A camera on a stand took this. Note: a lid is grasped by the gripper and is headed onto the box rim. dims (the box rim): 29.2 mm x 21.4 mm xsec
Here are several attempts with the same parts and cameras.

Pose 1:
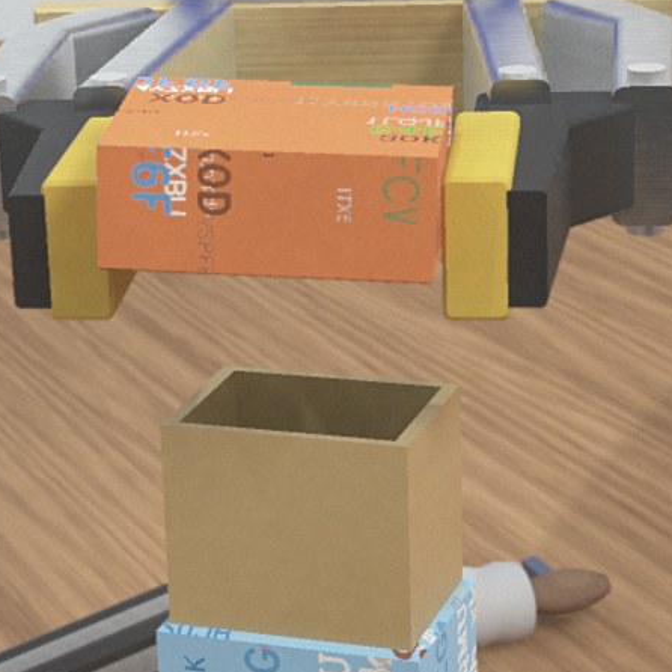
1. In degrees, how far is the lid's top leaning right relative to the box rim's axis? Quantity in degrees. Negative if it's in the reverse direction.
+2
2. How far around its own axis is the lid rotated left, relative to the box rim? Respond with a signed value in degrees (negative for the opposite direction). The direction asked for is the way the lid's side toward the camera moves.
-12
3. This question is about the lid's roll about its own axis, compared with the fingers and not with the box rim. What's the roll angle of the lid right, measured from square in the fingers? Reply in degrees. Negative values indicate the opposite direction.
0
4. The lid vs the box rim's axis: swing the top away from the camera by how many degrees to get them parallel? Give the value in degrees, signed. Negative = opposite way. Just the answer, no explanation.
+2
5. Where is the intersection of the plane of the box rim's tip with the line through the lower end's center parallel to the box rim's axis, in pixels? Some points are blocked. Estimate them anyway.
(286, 430)
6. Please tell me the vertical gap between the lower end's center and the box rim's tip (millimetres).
22.6

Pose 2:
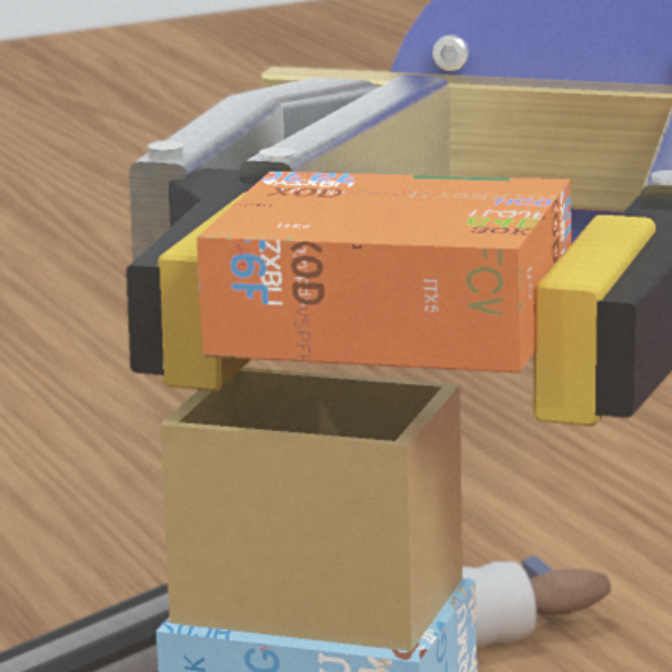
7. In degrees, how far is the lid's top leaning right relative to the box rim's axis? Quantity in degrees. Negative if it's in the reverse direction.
-1
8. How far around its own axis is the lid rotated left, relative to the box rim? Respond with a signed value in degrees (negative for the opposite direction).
-2
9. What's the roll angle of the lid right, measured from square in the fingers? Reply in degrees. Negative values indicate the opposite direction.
+2
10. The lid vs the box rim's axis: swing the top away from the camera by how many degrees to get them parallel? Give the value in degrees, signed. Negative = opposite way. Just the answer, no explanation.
0
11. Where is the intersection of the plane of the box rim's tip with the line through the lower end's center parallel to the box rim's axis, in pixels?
(392, 410)
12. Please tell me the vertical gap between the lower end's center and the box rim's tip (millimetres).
10.1

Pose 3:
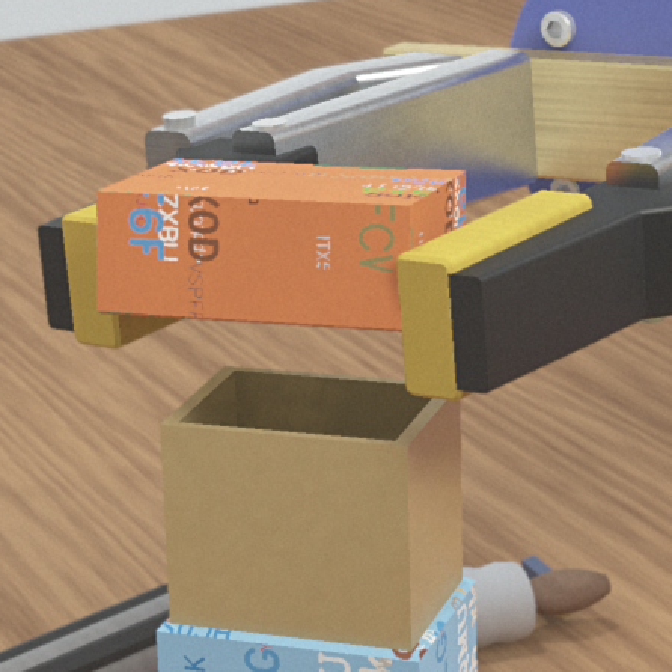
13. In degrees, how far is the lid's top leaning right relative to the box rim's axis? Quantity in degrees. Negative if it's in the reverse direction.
+2
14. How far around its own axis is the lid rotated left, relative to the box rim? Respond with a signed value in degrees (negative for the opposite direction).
-3
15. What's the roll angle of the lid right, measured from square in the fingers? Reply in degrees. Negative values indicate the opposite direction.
+22
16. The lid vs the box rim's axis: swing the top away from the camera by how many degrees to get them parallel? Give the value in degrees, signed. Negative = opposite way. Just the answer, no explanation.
-7
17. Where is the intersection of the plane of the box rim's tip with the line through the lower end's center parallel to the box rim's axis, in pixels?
(287, 401)
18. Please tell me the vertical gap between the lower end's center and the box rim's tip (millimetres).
12.1
